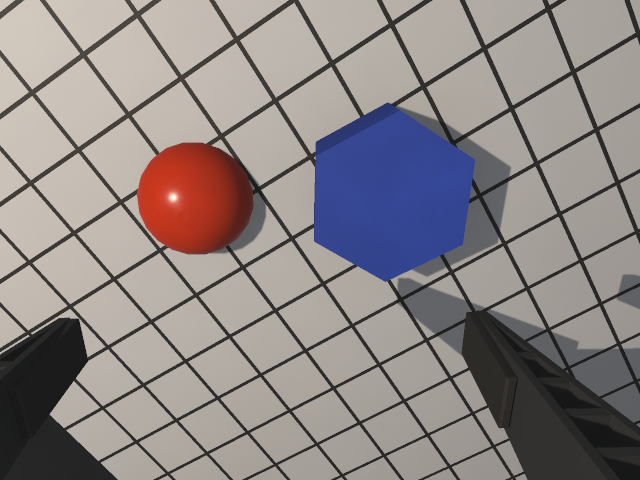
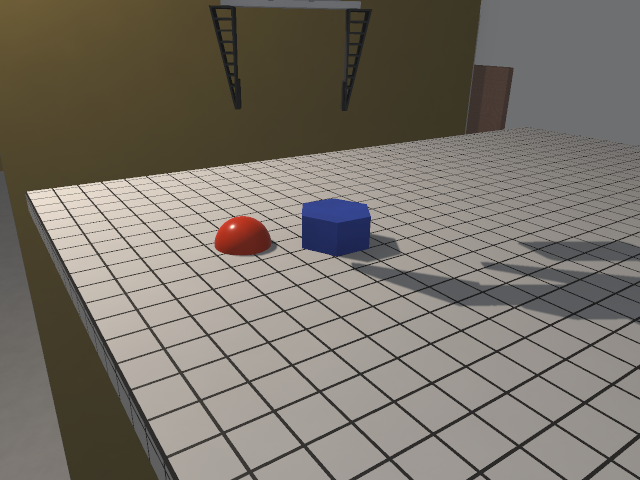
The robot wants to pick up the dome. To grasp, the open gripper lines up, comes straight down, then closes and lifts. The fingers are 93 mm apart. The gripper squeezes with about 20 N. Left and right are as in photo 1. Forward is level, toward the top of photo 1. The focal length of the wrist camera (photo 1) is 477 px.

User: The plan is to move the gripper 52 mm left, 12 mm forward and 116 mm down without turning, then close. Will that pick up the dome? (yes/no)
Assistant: no

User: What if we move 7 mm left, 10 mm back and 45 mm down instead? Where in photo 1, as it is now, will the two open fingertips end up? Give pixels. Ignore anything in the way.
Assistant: (127, 289) and (400, 285)
